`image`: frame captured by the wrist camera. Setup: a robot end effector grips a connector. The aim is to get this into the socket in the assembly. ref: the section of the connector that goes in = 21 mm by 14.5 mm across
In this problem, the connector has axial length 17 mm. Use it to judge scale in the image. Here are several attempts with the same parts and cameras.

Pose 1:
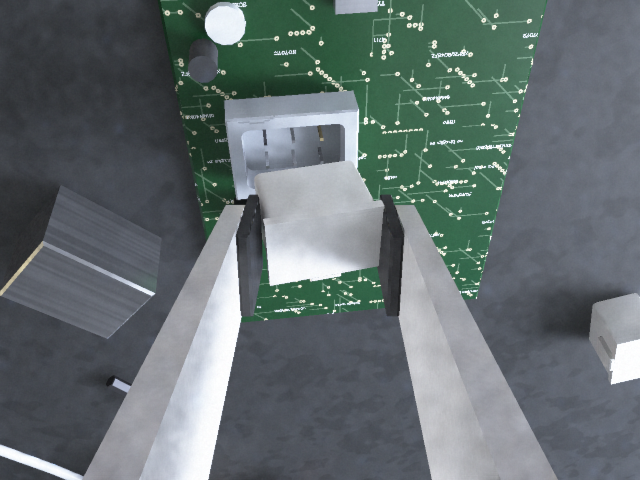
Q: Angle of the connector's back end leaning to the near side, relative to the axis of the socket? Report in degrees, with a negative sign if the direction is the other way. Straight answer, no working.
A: 2
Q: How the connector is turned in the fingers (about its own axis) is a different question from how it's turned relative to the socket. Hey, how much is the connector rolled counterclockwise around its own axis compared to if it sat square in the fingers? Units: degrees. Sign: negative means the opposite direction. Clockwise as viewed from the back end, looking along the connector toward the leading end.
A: 1
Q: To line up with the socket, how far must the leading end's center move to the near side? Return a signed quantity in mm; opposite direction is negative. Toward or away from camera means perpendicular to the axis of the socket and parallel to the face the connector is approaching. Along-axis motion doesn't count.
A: 4.6
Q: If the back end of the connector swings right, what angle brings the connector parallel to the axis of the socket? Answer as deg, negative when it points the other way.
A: -8

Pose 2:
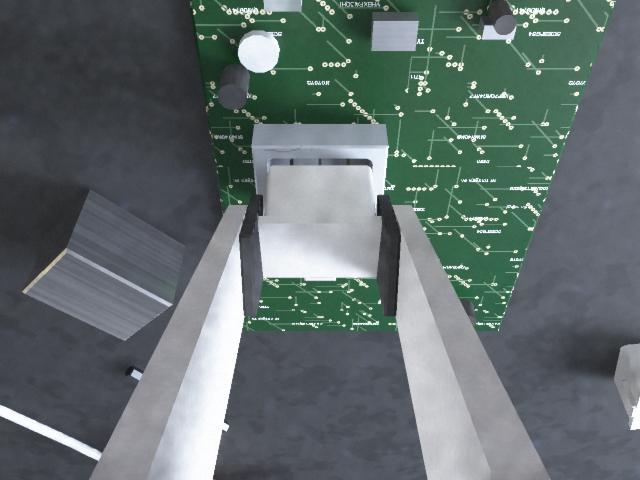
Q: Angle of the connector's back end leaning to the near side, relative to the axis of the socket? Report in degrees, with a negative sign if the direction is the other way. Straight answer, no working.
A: 0
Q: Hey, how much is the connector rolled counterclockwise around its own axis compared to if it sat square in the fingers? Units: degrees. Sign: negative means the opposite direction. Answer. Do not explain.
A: 0
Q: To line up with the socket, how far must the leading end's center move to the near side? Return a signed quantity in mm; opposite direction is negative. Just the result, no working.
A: 0.0
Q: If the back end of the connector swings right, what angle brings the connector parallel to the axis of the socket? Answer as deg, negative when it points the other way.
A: 0

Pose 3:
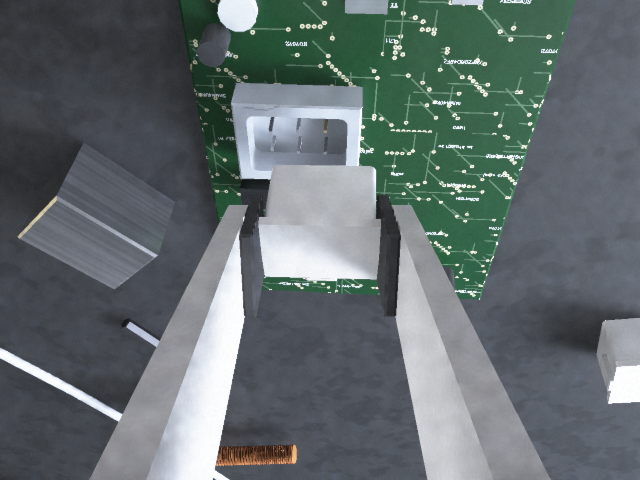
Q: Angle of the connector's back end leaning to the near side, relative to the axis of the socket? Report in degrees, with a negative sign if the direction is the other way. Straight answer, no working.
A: 0
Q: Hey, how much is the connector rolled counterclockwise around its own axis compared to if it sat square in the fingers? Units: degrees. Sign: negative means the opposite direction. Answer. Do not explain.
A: 2
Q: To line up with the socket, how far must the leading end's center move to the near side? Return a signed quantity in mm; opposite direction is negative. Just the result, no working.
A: 1.7
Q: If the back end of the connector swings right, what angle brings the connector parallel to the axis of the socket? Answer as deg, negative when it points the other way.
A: 0

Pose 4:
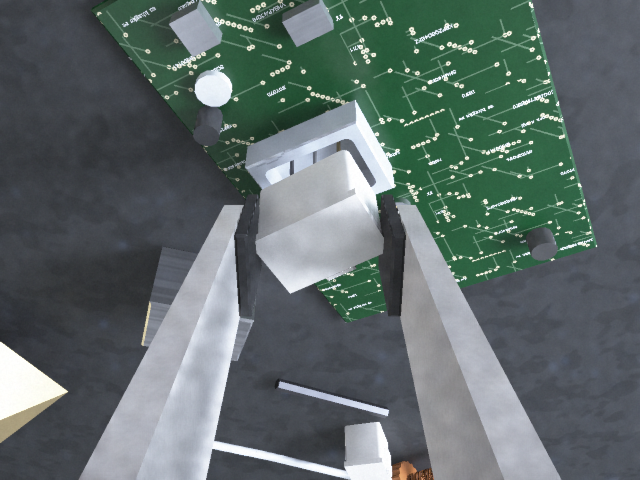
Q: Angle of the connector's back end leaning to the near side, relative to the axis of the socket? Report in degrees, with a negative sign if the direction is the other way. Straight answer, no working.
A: 7
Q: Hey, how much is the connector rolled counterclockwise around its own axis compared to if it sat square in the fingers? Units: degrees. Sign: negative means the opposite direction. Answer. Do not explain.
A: 29
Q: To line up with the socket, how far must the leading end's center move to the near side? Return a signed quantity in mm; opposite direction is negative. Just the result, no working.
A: -3.5
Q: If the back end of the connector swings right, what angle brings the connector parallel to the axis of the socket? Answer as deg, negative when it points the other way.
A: -2

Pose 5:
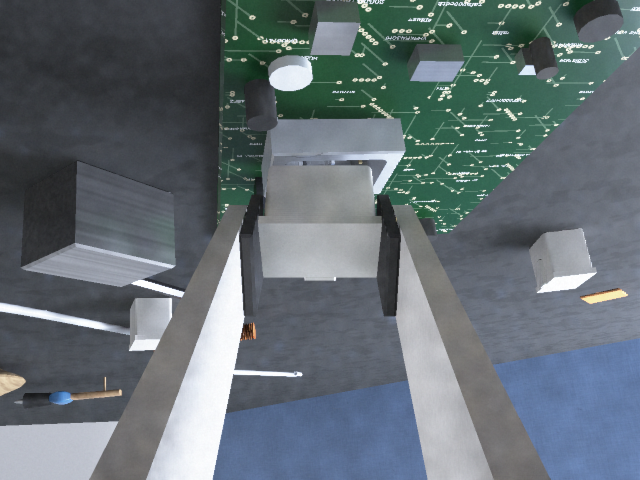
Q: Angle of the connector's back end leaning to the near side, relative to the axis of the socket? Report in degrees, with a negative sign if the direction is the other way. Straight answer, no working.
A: 26
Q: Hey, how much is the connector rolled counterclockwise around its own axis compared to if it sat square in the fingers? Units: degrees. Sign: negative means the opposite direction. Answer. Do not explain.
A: 0
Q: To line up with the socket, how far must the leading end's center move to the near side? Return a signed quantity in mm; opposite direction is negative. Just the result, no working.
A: -2.1
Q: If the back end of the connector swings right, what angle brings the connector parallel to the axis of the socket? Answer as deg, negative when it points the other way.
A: 4

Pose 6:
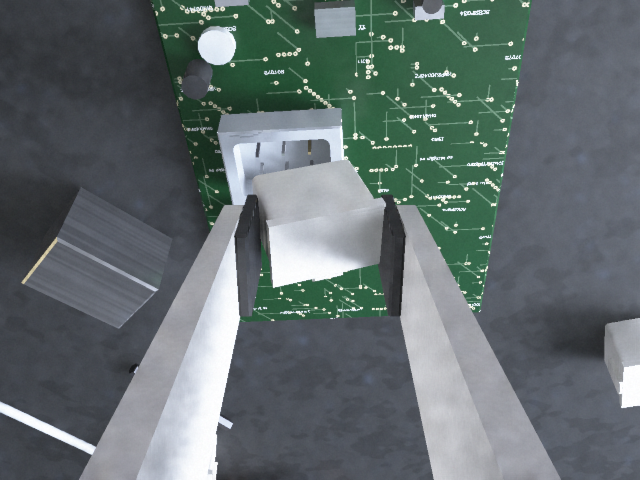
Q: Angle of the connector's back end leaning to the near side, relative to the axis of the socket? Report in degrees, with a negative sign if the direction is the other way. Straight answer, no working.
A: 4
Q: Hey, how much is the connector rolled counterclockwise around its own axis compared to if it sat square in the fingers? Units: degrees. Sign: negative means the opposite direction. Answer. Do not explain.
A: 0
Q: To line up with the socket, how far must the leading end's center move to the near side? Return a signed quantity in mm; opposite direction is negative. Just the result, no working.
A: -3.0
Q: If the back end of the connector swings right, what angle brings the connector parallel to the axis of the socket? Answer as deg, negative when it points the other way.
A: -18

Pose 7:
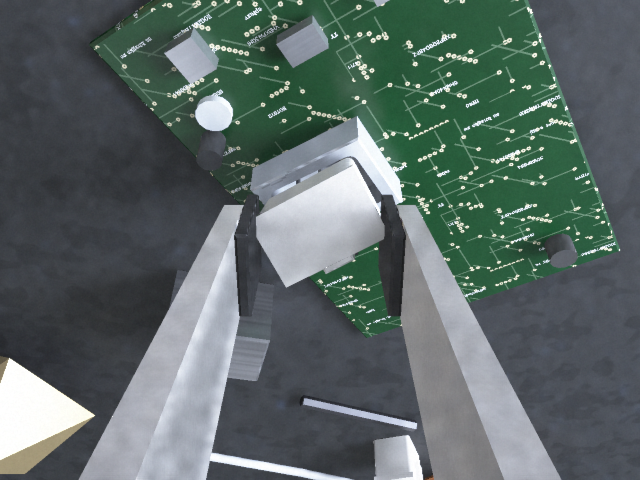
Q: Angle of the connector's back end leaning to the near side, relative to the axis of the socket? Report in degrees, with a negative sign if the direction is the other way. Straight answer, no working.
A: 29
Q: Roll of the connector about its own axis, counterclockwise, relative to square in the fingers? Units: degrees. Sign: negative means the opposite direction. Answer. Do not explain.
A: 29
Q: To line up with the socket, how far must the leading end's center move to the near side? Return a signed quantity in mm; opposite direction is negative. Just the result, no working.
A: -1.7
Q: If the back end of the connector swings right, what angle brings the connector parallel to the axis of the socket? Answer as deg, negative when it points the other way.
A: 3

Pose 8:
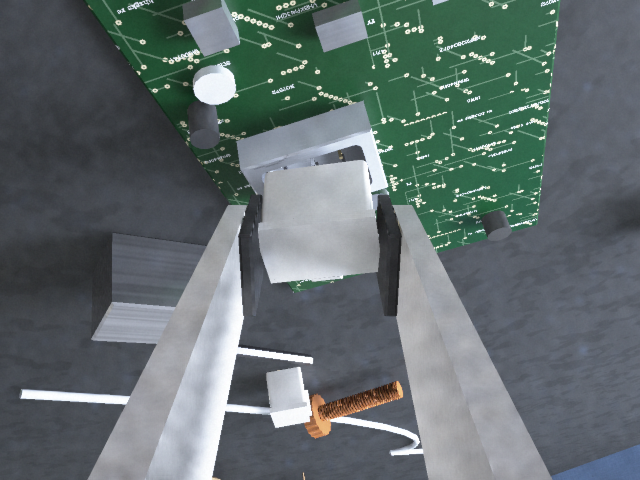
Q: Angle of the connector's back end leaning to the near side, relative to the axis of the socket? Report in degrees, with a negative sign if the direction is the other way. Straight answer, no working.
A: 14
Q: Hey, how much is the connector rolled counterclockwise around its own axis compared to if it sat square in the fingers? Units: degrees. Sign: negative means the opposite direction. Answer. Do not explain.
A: 9
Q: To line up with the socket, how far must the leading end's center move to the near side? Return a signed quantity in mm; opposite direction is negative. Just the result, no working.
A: 0.0
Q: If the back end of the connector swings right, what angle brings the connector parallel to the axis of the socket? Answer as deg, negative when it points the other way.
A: 8
